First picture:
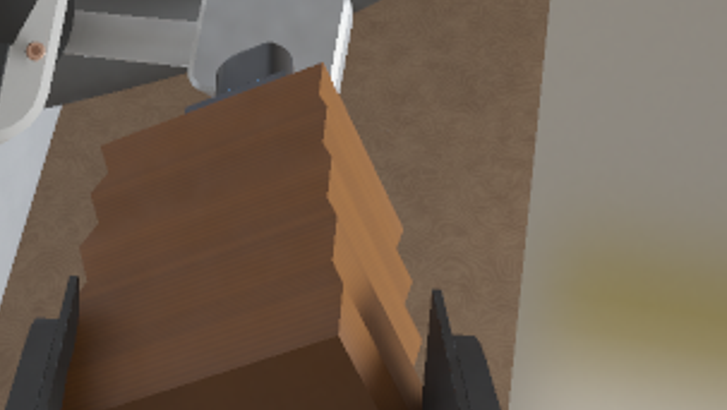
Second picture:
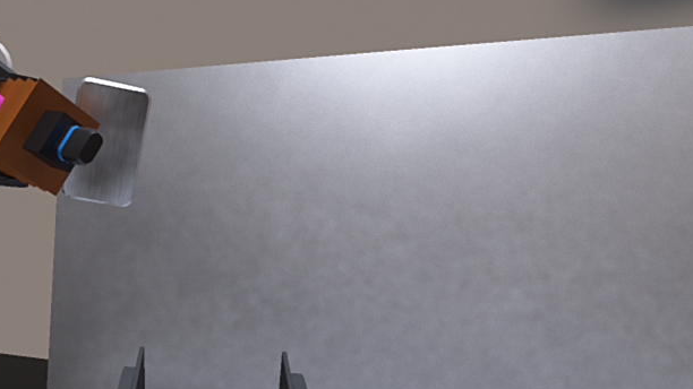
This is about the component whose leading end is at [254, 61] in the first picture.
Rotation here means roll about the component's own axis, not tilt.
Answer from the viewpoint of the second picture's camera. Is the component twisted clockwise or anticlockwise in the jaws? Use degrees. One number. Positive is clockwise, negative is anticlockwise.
25
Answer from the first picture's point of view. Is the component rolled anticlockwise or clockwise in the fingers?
Anticlockwise
